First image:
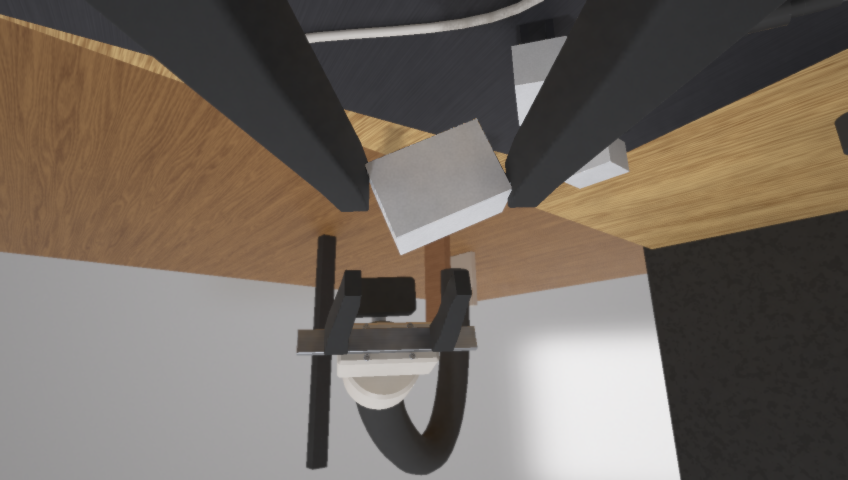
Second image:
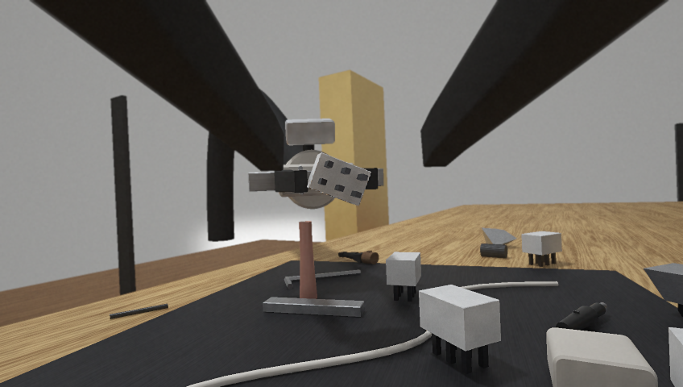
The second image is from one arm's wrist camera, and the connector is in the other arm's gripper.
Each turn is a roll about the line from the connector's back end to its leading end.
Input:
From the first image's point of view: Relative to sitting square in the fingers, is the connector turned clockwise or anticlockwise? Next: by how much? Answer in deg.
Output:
23° anticlockwise
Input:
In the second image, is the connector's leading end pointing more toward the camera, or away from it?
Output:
toward
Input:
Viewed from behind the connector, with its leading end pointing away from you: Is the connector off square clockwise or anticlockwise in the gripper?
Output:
anticlockwise
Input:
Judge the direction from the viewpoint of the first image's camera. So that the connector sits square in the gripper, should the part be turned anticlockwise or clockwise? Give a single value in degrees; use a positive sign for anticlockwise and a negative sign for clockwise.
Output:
-23
